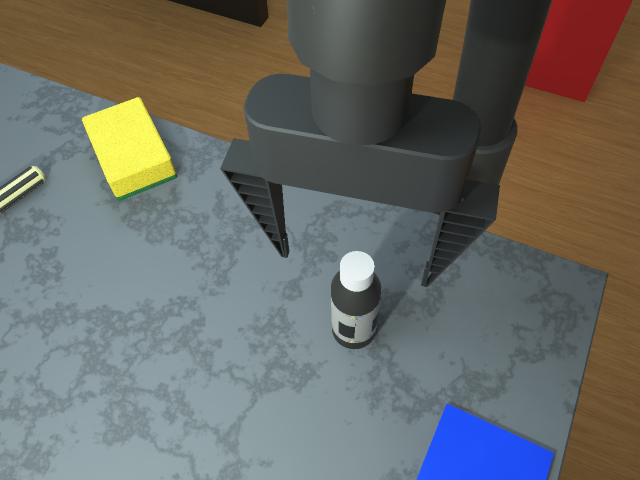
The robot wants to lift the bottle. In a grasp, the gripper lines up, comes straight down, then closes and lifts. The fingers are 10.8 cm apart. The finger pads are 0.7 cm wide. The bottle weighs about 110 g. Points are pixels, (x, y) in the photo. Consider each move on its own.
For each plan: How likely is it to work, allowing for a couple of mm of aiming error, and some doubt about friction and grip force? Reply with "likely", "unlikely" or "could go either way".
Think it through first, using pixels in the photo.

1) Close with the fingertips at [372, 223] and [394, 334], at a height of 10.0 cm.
Way in: clear.
Between the pads: nothing. They close 0.4 cm to the side of it.
Answer: unlikely

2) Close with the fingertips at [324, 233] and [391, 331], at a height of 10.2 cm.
Way in: clear.
The fingers overlap it by 2.1 cm from their tips.
Width at the pads: 2.8 cm
Once gripped, the pads press on it head-on.
Weight: about 110 g
Center of mass: [355, 303], 0.1 cm horizontally from the middle of where it's gripped
The pads can hold that.
Answer: likely

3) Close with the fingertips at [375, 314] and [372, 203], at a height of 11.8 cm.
Way in: clear.
The fingers overlap it by 0.5 cm from their tips.
They only catch its edge, so the first finger pushes it aside.
Answer: unlikely
